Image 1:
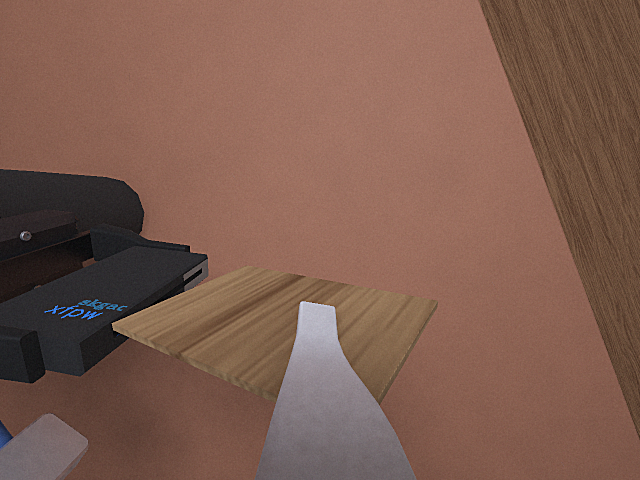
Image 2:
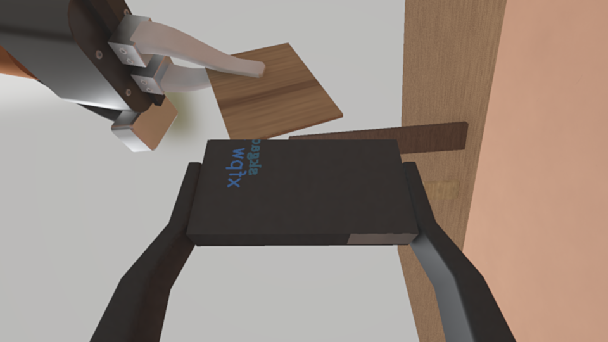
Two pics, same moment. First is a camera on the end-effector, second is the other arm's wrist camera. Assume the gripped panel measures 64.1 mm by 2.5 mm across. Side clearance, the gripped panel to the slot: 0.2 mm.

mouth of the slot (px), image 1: (166, 296)
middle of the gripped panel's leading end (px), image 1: (191, 291)
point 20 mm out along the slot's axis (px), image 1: (206, 302)
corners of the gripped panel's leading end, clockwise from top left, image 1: (112, 322), (245, 265), (245, 270), (113, 329)
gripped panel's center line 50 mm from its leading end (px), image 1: (288, 317)
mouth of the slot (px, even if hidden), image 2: (309, 147)
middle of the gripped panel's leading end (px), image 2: (290, 131)
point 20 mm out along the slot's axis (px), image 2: (308, 116)
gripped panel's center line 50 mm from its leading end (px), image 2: (263, 82)
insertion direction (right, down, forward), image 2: [0.01, 0.83, -0.55]
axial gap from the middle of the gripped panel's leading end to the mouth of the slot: 18.7 mm
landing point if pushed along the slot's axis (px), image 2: (289, 158)
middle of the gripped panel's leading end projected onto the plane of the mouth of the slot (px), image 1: (150, 285)
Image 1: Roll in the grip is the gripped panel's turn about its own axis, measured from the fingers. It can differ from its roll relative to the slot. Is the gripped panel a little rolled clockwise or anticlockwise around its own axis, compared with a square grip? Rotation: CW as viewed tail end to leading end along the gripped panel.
anticlockwise
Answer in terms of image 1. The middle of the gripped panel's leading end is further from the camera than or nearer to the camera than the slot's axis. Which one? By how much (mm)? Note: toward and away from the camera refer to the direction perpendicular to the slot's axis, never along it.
nearer, 13.2 mm
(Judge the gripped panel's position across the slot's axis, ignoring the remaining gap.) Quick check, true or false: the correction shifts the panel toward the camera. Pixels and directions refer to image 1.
False
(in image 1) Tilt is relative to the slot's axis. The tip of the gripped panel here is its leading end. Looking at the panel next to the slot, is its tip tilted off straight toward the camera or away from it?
Its tip is tilted off away from the camera.
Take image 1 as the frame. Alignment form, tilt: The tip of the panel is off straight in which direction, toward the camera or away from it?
The tip is off straight by 22° away from the camera.
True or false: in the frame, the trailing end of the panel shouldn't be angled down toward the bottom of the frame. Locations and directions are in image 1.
True
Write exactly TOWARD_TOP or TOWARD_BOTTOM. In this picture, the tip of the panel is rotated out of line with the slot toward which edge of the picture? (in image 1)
TOWARD_TOP
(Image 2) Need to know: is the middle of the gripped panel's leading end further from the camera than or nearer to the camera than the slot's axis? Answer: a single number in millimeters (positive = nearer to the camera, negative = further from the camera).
-9.8
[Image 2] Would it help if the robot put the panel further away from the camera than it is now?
No
